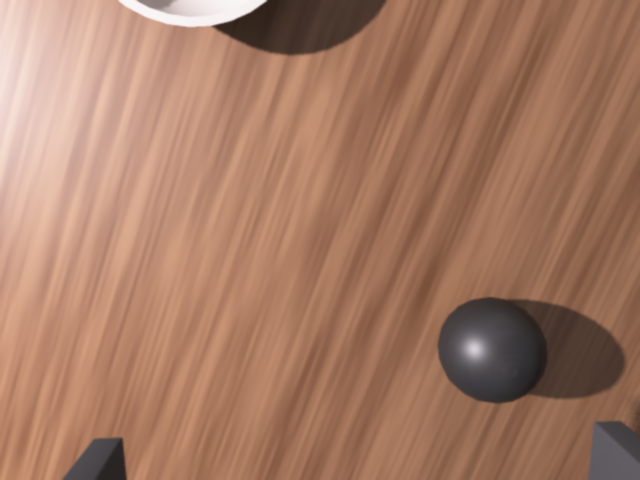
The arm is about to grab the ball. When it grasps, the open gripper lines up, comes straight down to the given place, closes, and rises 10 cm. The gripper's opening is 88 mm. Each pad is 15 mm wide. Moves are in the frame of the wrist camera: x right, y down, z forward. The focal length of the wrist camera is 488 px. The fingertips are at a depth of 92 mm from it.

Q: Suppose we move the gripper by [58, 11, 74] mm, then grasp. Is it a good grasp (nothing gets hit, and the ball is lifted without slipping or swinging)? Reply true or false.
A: false
